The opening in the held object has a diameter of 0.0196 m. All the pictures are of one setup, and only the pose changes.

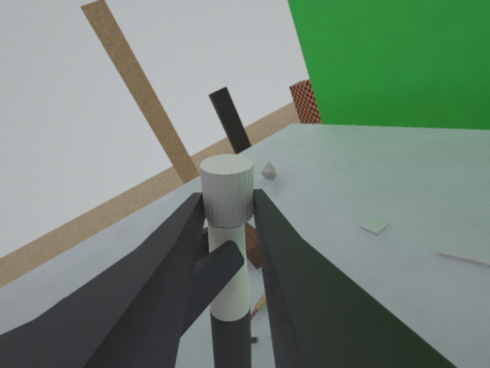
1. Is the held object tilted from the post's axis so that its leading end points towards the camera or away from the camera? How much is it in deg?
away, 11°
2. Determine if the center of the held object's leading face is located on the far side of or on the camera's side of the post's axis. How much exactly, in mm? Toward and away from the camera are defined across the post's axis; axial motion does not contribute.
0 mm
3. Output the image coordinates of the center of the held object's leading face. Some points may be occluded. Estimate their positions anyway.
(229,212)
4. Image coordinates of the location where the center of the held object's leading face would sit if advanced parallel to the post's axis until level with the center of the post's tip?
(229,220)
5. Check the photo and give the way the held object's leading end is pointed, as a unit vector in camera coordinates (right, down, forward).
[0.01, 0.89, 0.45]
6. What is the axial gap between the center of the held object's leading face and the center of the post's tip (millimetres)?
4 mm

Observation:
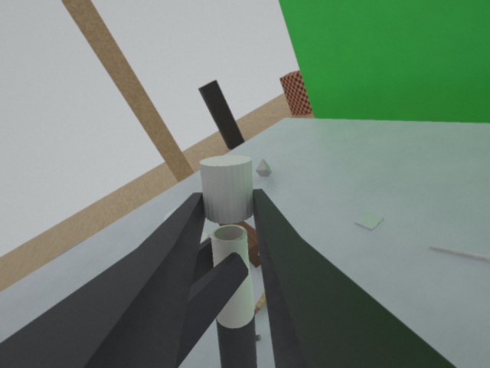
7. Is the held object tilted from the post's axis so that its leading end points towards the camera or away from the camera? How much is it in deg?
0°
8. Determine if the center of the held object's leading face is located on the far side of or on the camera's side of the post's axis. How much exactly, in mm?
camera's side, 2 mm
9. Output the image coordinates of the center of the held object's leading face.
(229,212)
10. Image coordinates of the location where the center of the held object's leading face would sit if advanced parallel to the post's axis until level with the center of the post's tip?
(231,233)
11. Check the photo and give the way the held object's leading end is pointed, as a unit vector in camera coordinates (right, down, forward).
[0.05, 0.95, 0.30]
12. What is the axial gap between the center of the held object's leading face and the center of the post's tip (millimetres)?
11 mm

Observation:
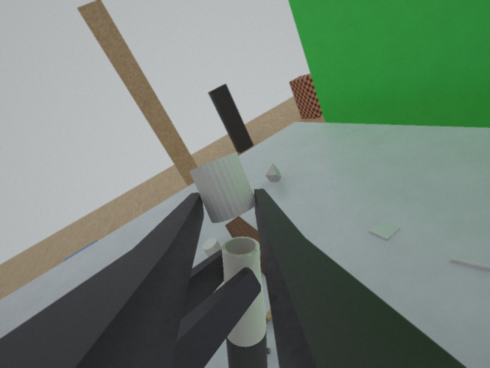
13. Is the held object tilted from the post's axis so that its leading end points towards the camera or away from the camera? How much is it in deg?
towards, 10°
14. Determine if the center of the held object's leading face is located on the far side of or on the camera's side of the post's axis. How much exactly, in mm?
far side, 5 mm
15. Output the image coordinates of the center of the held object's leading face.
(234,211)
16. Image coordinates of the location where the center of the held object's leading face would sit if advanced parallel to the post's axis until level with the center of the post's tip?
(236,240)
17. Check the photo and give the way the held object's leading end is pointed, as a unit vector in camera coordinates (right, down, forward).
[0.37, 0.92, 0.11]
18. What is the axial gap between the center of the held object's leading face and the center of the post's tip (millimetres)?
15 mm

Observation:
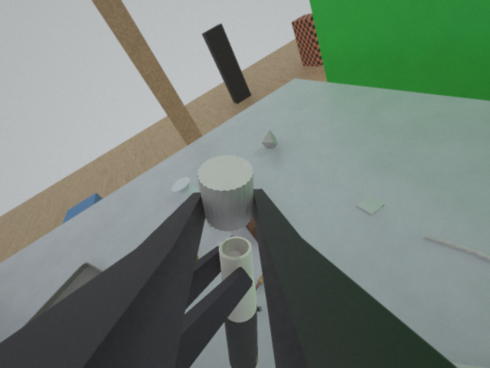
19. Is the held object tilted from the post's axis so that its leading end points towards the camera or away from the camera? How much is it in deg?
away, 15°
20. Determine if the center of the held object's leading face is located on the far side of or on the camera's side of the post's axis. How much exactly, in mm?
camera's side, 2 mm
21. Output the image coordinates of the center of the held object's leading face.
(229,212)
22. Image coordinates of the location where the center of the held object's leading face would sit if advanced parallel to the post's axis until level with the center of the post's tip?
(232,250)
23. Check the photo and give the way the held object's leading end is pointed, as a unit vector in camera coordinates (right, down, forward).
[0.02, 0.74, 0.68]
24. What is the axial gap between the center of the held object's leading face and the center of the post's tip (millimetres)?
24 mm

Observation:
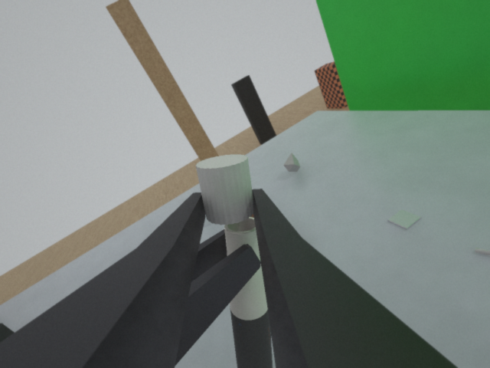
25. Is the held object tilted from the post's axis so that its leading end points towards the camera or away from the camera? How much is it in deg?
away, 1°
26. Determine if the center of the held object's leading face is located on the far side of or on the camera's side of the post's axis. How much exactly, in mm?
camera's side, 1 mm
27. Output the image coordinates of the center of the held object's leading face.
(230,212)
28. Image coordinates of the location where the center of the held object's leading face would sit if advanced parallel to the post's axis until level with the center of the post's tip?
(232,226)
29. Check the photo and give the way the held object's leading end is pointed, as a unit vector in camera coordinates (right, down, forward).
[0.13, 0.94, 0.32]
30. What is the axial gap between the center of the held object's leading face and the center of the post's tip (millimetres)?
7 mm

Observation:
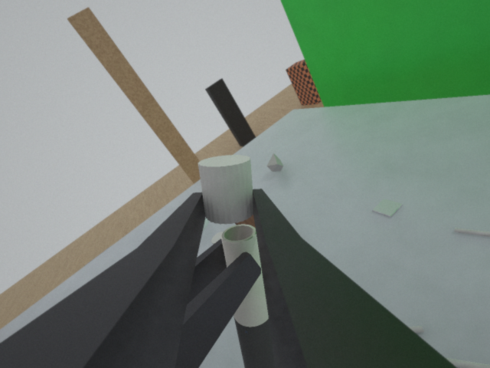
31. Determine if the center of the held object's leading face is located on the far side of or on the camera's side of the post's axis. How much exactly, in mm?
camera's side, 1 mm
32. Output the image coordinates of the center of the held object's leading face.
(230,212)
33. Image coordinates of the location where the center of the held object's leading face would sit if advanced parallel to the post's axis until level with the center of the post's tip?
(234,234)
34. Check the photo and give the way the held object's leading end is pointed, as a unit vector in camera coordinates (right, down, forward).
[0.08, 0.95, 0.30]
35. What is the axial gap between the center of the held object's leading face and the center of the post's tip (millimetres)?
12 mm

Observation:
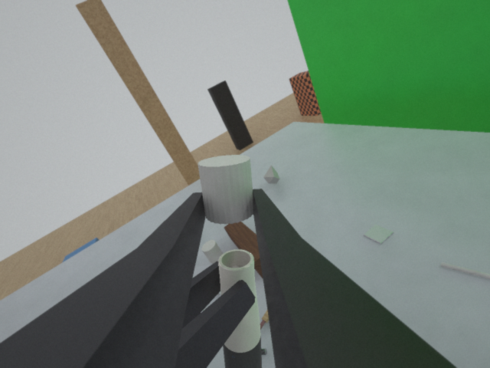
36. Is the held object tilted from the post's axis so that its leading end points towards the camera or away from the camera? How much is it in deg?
0°
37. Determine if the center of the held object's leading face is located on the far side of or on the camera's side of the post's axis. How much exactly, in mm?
far side, 1 mm
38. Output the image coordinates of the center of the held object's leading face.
(230,212)
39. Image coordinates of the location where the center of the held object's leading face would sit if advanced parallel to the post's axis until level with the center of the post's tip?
(233,257)
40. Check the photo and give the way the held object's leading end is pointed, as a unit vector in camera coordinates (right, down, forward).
[0.09, 0.95, 0.30]
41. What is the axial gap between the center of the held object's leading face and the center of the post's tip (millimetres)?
25 mm

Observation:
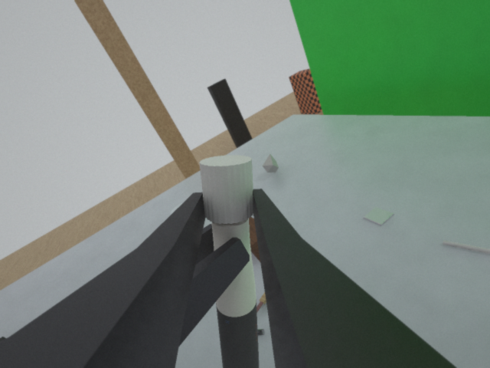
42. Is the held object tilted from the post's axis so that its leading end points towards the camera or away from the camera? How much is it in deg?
0°
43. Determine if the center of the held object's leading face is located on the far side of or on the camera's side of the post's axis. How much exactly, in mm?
0 mm
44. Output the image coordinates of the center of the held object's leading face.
(229,212)
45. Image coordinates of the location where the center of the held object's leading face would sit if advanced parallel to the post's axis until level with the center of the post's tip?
(230,217)
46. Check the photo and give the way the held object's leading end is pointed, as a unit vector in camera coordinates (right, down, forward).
[0.05, 0.95, 0.30]
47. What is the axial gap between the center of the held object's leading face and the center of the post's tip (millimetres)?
2 mm
